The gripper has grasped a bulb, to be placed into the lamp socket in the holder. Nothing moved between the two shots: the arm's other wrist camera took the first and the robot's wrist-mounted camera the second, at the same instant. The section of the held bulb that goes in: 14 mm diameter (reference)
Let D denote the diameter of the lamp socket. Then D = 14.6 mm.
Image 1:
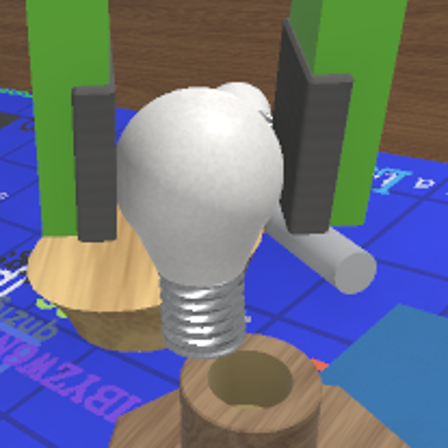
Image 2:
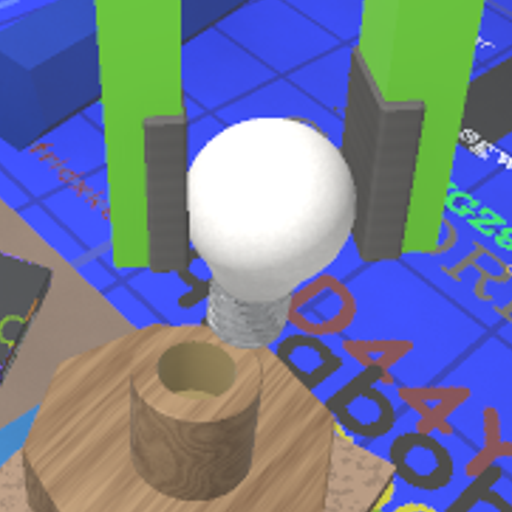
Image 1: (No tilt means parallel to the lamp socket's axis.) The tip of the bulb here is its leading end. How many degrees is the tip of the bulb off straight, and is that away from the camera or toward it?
9°, toward the camera
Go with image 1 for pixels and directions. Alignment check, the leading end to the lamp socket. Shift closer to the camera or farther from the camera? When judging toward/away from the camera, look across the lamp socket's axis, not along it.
farther
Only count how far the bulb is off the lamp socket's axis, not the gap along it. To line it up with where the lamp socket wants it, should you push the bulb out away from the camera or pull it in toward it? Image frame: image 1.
Push out
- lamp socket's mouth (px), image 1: [249, 379]
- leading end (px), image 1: [203, 338]
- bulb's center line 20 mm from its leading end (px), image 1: [199, 231]
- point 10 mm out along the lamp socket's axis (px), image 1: [251, 336]
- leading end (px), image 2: [245, 318]
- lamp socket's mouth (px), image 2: [196, 369]
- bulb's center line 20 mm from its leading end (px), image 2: [259, 245]
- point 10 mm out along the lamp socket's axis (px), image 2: [199, 331]
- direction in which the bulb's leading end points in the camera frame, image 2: [0.01, 0.63, 0.77]
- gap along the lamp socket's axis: 11.5 mm
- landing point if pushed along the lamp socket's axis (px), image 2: [240, 363]
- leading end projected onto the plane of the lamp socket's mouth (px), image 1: [203, 387]
